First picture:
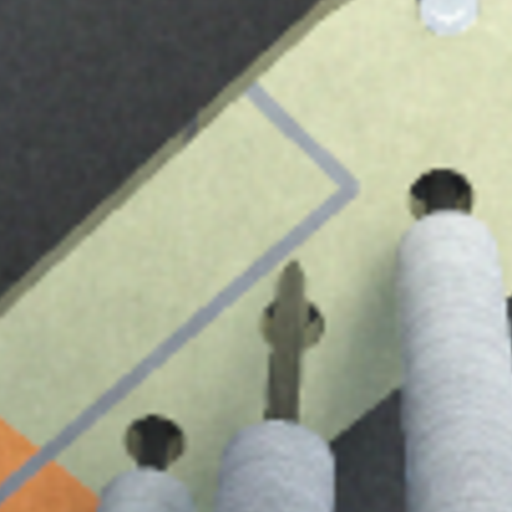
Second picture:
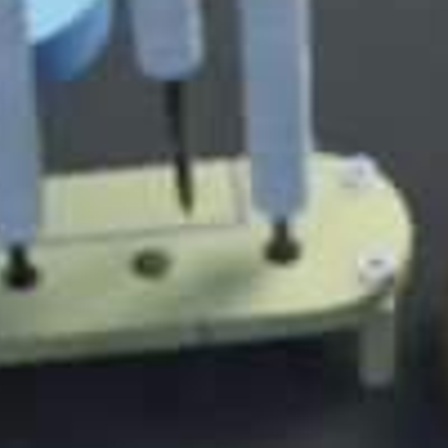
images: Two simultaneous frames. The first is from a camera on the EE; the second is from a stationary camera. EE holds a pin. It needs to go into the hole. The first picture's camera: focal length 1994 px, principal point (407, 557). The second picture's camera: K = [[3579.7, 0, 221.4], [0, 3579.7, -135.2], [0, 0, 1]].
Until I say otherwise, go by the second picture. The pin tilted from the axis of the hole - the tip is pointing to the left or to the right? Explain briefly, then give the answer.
Tip at (188, 217)
30 mm back along its center line: (169, 51)
If it were straight, that would be at (179, 50)
The difference has a component of 9.6 px to the left
At about 7.93 px/mm, that's 9.6 / 7.93 = 1.2 mm
Its rear end leans asin(1.2 / 30) = 2° that way, so its tip points to the right
Final answer: right
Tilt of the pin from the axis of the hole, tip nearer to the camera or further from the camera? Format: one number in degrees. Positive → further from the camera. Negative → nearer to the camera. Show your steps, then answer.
If it were straight, the pin would be seen about 45° from end-on
It's seen about 44° from end-on
Its rear end leans 45 - 44 = 1° nearer to the camera, so its tip points further from the camera
Final answer: 1
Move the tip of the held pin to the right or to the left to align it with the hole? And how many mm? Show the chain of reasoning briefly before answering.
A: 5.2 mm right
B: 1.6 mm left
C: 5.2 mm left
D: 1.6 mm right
Tip at (188, 217), hole at (151, 264)
Gap along the axis ≈ 2.5 mm
Pushed straight in, it lands at (189, 231)
Its miss has a component of 40.0 px to the right
Scale that way ≈ 7.62 px/mm
Offset = 40.0 / 7.62 = 5.2 mm
Final answer: C
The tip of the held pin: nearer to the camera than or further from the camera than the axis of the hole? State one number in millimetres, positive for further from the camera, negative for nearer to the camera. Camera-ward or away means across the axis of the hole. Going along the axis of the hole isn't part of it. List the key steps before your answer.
The second picture: tip at (188, 217), hole at (151, 264)
The first picture: tip at (294, 259), hole at (292, 325)
Let g be the gap along the axis, d the offset away from the second picture's camera, and s the offset to the right in the second picture
s ≈ 5.2 mm
In the second picture it looks 5.7 mm out along the axis: 0.69 g + 0.72 d - 0.01 s = 5.7
In the first picture it looks -5.4 mm out along the axis: 0.5 g - 0.63 d - 0.59 s = -5.4
Solving: g = 2.4 mm, d = 5.6 mm
Final answer: 5.6
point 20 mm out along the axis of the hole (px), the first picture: (288, 455)
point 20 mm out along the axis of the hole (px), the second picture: (143, 154)
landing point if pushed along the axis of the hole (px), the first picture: (294, 244)
